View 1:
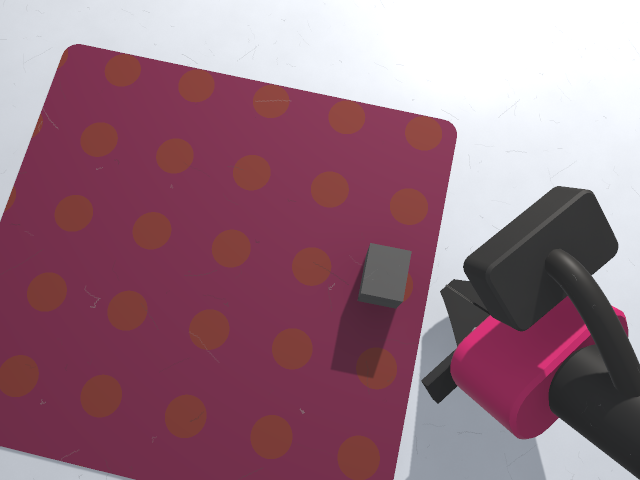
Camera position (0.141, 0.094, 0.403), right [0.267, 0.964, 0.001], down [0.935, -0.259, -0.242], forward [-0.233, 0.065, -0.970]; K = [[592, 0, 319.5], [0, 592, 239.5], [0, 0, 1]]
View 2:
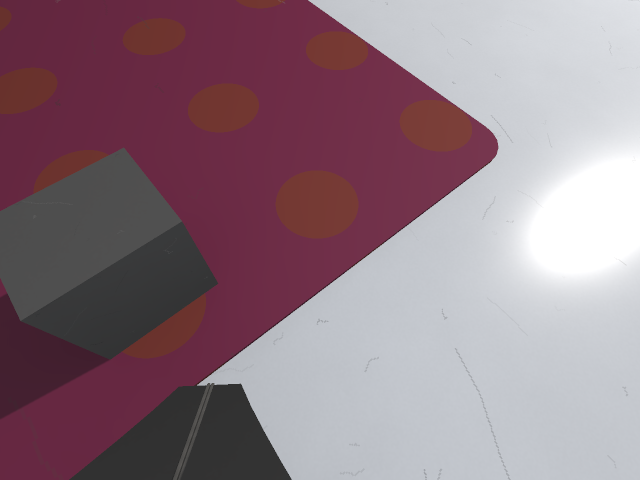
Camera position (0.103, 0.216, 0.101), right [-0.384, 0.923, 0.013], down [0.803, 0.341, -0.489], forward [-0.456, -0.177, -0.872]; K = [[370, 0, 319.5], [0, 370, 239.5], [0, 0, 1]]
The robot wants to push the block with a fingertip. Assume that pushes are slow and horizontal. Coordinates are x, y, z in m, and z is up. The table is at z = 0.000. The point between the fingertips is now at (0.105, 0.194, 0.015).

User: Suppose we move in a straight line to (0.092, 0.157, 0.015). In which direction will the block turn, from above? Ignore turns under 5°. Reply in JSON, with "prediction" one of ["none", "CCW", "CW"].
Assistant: {"prediction": "CW"}
